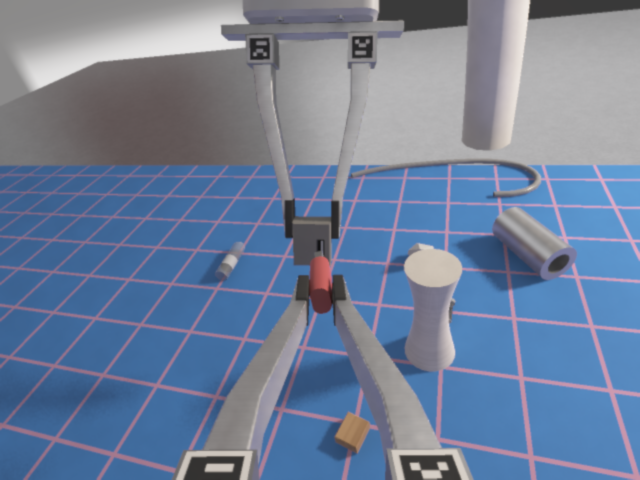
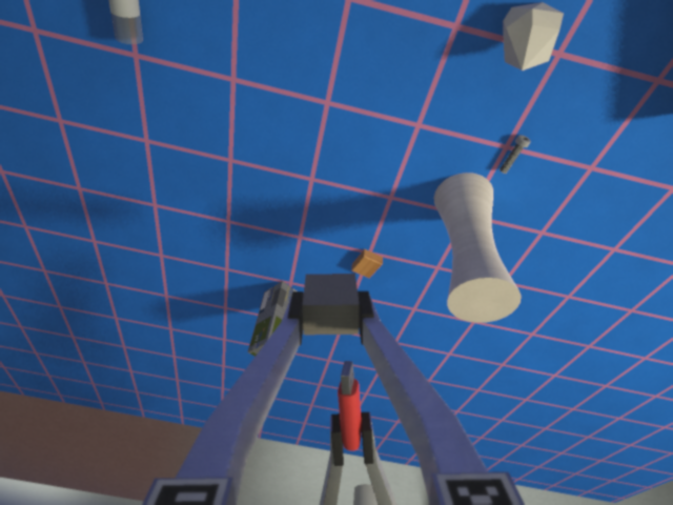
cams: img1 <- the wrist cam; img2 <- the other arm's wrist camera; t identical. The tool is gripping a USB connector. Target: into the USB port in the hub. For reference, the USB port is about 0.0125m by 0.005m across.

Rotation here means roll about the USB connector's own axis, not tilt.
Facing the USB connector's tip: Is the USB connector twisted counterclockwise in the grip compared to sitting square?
No
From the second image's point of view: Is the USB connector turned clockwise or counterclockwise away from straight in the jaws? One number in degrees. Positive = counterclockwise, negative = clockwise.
-12
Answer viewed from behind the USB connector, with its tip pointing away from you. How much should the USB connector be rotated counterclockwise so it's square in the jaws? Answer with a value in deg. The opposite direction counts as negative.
-12
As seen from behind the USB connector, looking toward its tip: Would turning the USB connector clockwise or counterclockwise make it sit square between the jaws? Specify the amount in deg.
Clockwise, 12 degrees
